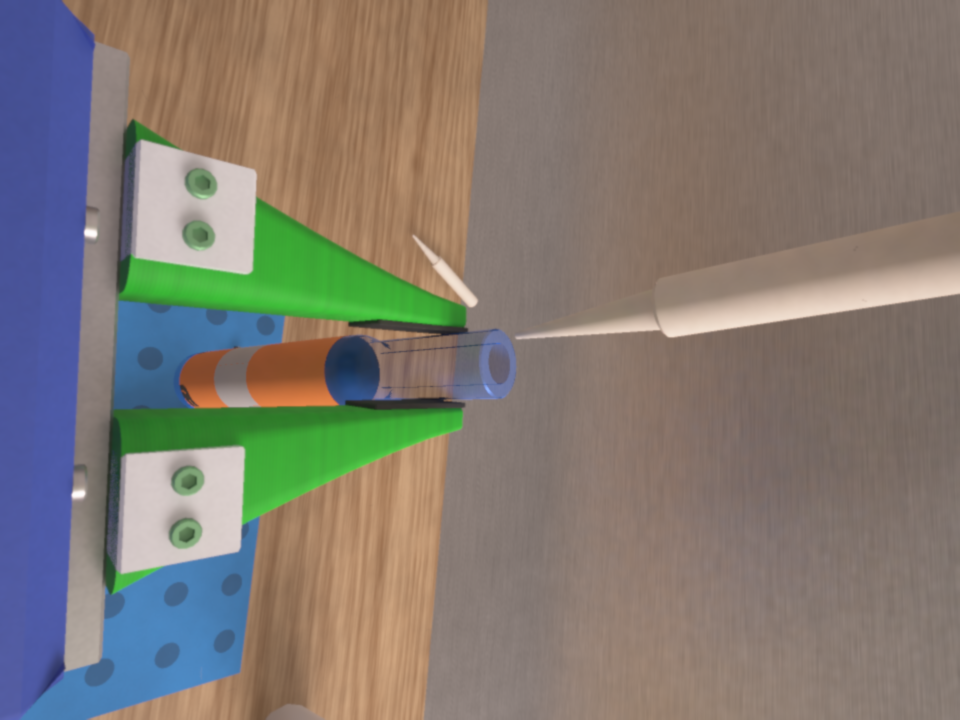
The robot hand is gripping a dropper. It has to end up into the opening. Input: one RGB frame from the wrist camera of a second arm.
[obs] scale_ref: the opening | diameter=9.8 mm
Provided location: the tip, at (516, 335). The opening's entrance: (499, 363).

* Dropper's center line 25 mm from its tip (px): (610, 318)
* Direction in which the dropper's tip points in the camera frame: [-0.78, 0.12, 0.62]
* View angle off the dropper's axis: 56°

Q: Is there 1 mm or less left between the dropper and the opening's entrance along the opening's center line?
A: Yes
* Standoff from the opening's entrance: 0.3 mm
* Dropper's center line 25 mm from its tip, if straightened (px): (614, 326)
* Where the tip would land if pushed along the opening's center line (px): (516, 335)

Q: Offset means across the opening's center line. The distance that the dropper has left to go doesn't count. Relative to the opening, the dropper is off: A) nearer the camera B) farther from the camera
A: B

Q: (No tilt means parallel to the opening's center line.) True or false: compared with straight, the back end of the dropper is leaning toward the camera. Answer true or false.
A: true

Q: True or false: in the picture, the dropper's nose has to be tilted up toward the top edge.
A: True

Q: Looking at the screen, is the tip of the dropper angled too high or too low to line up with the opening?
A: Too low
